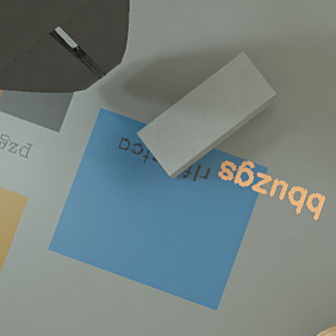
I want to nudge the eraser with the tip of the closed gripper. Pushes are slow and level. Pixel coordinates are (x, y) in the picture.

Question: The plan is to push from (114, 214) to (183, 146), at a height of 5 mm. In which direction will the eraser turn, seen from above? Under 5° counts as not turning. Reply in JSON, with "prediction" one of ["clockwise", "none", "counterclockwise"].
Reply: {"prediction": "none"}
